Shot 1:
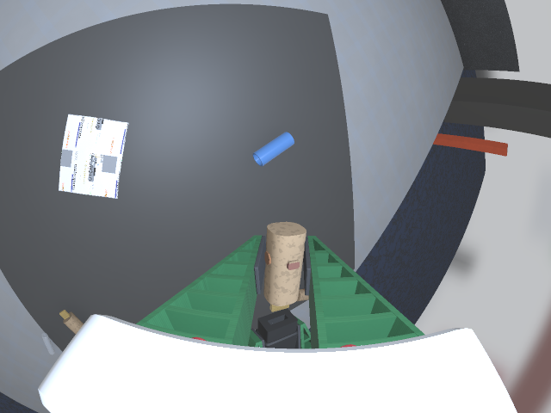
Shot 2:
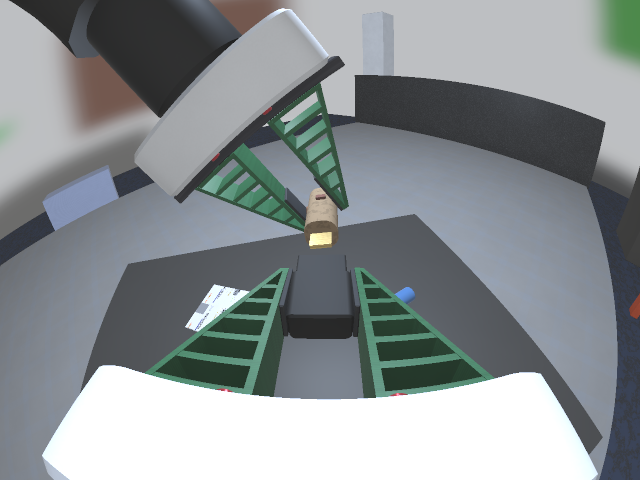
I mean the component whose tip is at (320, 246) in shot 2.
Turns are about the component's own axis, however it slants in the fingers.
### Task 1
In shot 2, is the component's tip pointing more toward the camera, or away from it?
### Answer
Toward

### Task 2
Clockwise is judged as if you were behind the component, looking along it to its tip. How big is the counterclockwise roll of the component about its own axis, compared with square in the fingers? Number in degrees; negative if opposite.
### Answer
29

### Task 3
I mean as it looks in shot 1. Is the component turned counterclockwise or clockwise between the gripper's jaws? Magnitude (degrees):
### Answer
Counterclockwise, 29 degrees

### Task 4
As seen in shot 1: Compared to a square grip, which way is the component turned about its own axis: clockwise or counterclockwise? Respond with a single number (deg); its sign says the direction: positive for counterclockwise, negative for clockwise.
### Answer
29
